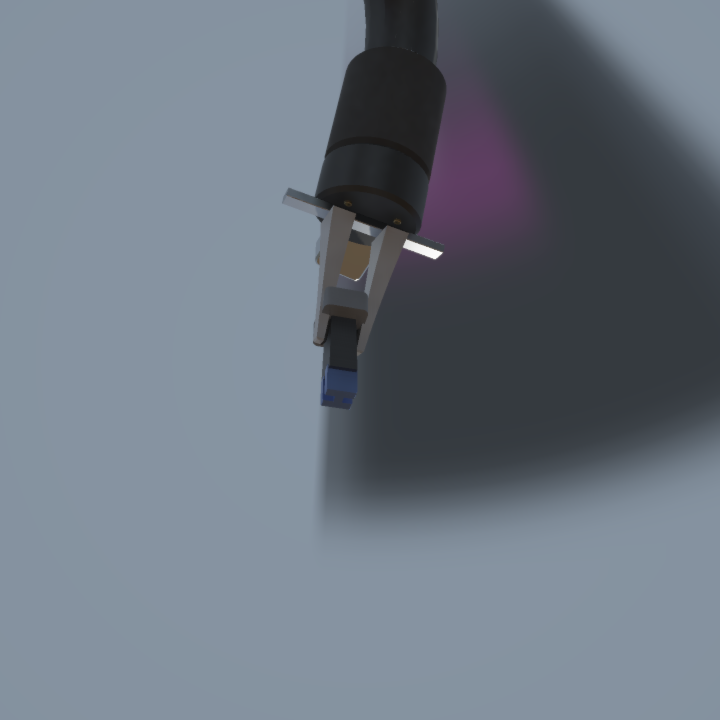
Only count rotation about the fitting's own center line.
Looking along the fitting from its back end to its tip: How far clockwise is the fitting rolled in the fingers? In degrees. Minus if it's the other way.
9
